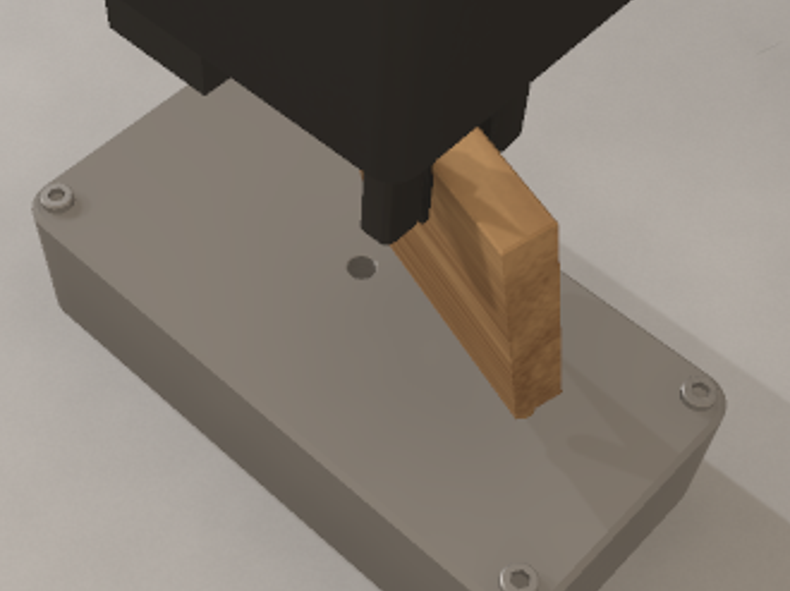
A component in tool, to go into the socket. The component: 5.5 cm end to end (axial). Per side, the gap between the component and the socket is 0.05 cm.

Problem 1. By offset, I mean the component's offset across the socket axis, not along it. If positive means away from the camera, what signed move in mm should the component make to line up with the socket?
+4.0 mm

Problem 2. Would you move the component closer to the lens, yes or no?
No

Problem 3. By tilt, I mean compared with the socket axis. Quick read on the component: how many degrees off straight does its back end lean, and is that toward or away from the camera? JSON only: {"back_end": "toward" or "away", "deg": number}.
{"back_end": "toward", "deg": 5.4}

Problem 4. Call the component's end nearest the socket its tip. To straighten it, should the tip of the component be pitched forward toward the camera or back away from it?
The tip should be pitched forward toward the camera.

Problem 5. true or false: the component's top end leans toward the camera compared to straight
true

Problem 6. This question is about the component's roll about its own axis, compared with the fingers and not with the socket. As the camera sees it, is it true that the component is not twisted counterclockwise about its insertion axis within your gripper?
Yes

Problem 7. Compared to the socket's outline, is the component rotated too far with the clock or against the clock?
with

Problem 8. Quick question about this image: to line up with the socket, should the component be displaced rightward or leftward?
It should be displaced leftward.

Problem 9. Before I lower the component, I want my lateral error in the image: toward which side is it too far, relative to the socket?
The right.

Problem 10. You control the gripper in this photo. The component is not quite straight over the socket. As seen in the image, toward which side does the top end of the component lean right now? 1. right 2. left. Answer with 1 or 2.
2

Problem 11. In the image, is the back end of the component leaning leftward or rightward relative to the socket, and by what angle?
Leftward, 8.8°

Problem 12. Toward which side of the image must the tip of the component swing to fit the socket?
Left
